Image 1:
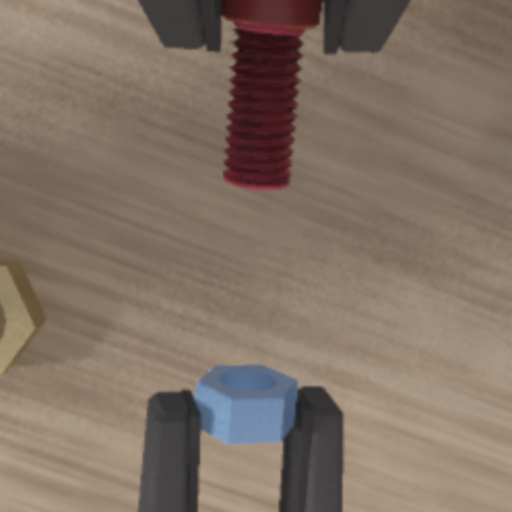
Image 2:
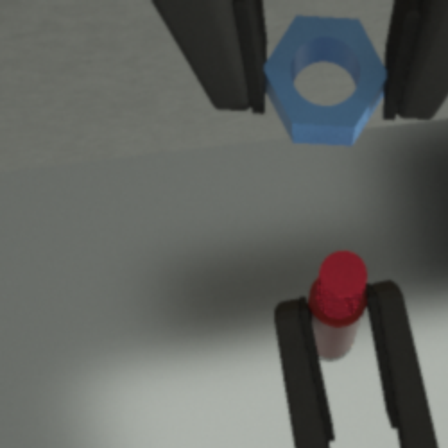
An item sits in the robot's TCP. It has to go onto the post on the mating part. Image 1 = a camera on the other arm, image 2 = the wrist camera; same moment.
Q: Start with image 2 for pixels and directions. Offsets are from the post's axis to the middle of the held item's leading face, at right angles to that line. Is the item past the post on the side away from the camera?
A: Yes
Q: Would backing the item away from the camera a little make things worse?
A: Yes
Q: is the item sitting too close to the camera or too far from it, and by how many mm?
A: too far from the camera, 17 mm
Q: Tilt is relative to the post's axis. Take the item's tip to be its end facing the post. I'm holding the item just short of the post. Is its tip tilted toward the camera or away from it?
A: Away from the camera.
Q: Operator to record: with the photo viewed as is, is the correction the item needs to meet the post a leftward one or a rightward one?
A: Rightward
